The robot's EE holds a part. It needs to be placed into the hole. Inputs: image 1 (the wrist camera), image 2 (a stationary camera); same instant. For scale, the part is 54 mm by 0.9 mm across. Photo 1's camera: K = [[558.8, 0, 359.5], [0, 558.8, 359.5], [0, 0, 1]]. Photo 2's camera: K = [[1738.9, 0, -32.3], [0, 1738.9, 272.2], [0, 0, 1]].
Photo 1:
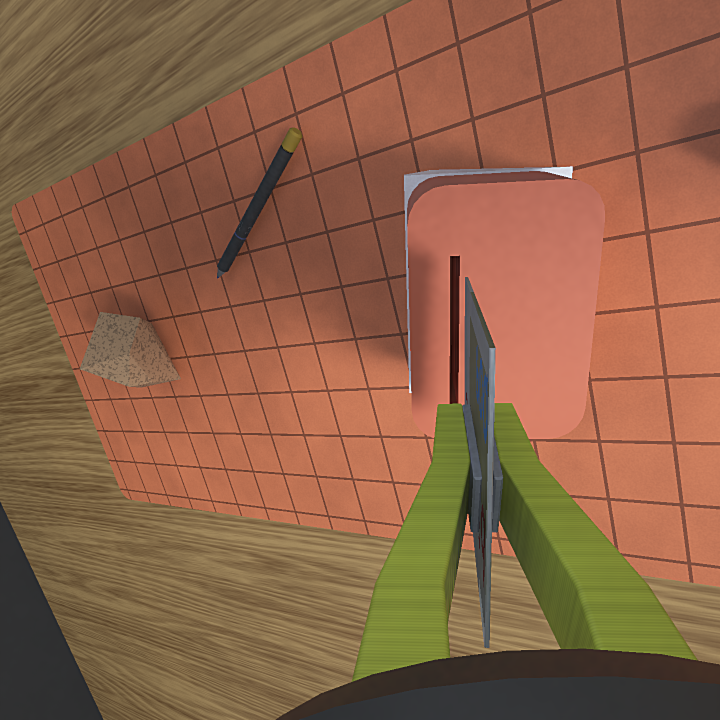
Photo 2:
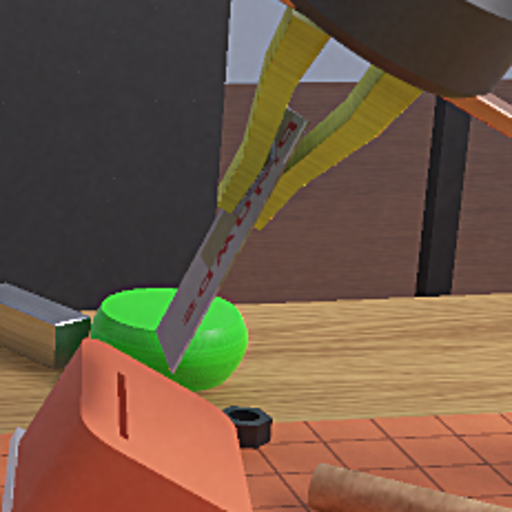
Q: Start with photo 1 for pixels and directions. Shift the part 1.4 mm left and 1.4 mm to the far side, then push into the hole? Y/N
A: No. That move goes the wrong way. Tilt the part's tail end 7° to the far side, pivoting on its tip. Shift the part 1.4 mm left and 1.4 mm to the near side. Then slide it straight in.
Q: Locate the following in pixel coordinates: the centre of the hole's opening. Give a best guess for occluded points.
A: (454, 337)
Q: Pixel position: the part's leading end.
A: (465, 364)
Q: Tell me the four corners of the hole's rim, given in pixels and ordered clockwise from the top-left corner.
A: (450, 256), (459, 255), (458, 409), (449, 410)
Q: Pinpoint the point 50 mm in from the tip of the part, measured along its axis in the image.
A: (475, 425)
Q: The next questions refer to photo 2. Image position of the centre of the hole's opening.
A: (122, 404)
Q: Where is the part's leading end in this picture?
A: (163, 351)
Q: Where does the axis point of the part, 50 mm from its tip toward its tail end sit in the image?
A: (238, 213)
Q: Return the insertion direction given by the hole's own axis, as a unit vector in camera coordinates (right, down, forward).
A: [-0.49, 0.82, 0.29]
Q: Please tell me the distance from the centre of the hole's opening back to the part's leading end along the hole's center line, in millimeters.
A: 22.6 mm
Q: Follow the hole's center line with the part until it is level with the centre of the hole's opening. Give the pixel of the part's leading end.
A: (126, 407)
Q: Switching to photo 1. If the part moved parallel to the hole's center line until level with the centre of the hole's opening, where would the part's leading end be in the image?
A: (459, 339)
